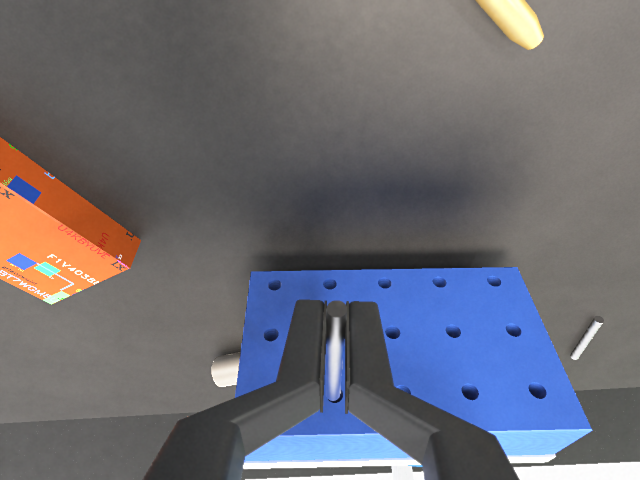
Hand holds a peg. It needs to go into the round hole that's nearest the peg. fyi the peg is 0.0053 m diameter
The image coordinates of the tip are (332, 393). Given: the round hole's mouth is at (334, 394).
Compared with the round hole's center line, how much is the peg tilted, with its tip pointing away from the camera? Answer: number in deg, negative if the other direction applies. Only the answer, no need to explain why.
-1
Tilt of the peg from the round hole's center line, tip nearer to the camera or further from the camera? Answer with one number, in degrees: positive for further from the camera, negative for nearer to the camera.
-1
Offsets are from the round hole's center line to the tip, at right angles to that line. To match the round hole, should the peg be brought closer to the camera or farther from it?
Farther
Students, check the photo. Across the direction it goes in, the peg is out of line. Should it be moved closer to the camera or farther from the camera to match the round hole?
Farther
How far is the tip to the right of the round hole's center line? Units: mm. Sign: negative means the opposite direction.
-0.7
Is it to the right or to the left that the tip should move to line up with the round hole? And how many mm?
Right, 0.7 mm
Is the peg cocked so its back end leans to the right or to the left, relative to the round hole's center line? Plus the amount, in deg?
0°
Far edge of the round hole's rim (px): (335, 386)
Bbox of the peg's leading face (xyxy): [325, 386, 340, 400]
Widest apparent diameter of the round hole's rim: 17 px
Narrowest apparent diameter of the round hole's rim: 16 px
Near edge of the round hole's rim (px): (334, 403)
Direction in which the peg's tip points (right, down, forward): [0.00, 0.69, 0.72]
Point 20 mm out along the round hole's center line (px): (336, 372)
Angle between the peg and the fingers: 78°
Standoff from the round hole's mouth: 9.2 mm
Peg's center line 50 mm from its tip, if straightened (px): (336, 320)
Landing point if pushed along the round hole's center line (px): (332, 402)
